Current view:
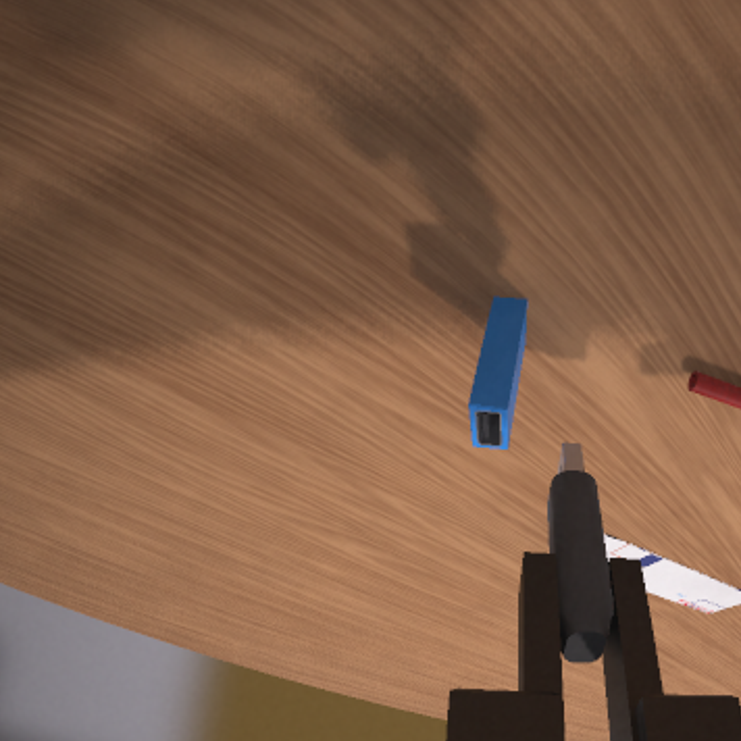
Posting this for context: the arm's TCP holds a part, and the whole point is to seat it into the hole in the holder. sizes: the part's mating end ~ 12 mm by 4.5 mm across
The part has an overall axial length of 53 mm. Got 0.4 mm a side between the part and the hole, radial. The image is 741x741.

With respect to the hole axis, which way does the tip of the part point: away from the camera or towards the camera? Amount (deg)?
away, 20°
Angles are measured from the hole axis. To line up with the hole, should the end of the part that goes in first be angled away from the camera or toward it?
toward
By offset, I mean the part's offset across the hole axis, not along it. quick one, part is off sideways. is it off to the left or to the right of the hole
to the right
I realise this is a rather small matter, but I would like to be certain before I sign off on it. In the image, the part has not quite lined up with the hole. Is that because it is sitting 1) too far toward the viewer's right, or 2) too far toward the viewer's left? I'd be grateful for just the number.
1
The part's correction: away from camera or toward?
Toward the camera.
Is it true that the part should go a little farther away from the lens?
No
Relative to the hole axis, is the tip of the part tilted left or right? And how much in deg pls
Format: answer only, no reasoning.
left, 4°
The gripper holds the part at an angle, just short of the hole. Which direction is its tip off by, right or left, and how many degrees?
Left, 4 degrees
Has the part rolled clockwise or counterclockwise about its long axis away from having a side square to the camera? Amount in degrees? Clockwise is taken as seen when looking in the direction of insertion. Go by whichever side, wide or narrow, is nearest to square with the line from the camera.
clockwise, 12°
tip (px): (568, 462)
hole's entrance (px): (489, 429)
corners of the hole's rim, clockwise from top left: (476, 411), (499, 413), (500, 445), (479, 443)
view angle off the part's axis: 37°
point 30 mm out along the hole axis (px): (469, 541)
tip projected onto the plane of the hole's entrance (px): (569, 447)
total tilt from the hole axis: 20°
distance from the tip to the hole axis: 2.01 cm
